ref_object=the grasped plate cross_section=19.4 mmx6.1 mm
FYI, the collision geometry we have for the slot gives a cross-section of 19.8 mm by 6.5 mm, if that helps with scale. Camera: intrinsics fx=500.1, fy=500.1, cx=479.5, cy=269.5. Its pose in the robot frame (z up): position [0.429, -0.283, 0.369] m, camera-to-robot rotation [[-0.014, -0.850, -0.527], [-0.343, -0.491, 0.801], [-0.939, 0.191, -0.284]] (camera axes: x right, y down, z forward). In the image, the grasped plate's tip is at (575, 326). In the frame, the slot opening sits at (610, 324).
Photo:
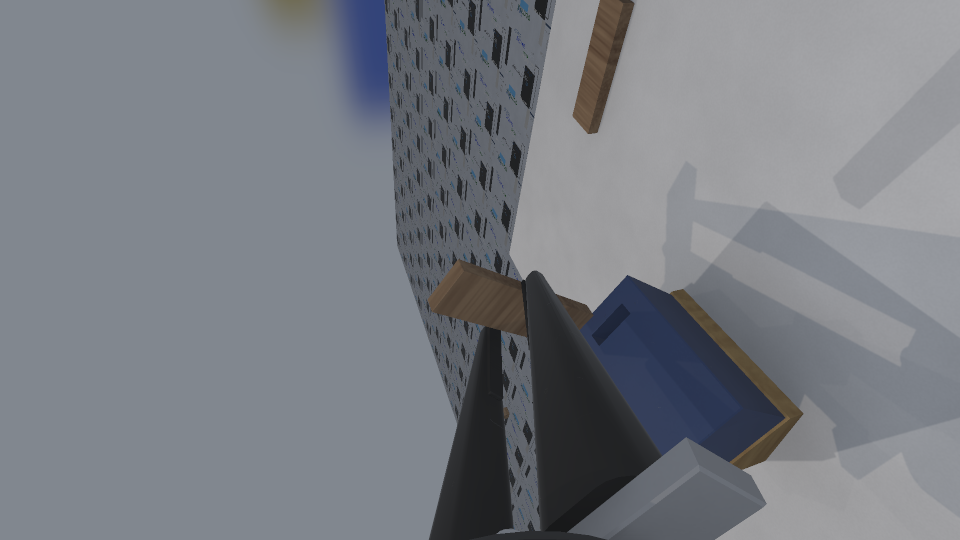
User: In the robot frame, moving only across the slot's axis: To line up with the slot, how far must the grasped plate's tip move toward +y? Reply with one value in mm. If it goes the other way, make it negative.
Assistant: -3.5
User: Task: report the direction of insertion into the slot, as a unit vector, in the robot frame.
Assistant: [-0.55, 0.09, -0.83]
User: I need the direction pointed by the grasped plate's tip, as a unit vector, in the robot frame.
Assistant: [-0.55, 0.09, -0.83]
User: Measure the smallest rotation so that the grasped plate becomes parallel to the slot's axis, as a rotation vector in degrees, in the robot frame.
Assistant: [0, 0, 0]
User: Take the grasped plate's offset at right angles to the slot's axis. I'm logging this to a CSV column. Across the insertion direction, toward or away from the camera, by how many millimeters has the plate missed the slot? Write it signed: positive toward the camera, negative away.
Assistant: -6.0
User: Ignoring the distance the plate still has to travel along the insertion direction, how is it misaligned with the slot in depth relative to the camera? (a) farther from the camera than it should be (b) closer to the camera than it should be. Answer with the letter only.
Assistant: a
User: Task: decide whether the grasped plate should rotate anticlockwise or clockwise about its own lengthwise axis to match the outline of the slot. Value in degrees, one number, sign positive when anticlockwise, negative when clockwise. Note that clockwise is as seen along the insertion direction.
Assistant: 1
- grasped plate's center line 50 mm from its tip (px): (484, 298)
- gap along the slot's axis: 14.1 mm
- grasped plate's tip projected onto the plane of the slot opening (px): (596, 332)
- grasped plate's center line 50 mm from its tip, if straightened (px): (484, 298)
